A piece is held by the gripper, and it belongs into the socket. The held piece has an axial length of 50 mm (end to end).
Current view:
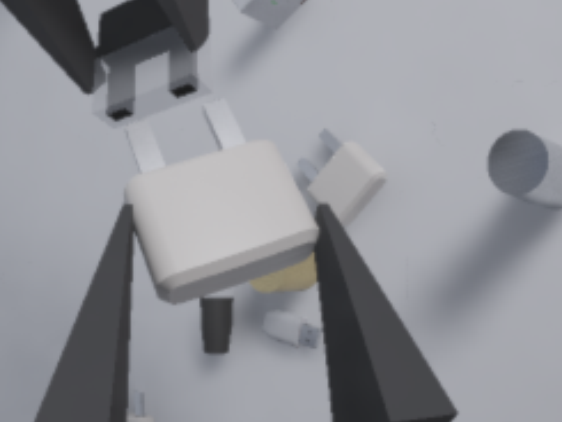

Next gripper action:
Tilt the piece's rear end 18 degrees left and 5 degrees away from the camera, pivoting on its tip. Roll it 34 degrees counterclockwise, as seen from its rear end. Shift the piece 6.7 mm left and 4.9 mm away from the camera. Then guide it straight in.
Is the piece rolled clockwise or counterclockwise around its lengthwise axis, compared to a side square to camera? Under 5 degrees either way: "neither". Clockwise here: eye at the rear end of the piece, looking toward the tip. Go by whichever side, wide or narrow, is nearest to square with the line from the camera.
Clockwise
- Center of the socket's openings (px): (150, 103)
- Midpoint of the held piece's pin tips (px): (174, 114)
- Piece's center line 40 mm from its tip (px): (228, 240)
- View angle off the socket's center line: 57 degrees
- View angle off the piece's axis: 55 degrees
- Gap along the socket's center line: 6.8 mm
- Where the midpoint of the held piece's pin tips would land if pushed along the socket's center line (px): (174, 93)
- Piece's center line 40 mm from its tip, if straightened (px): (176, 254)
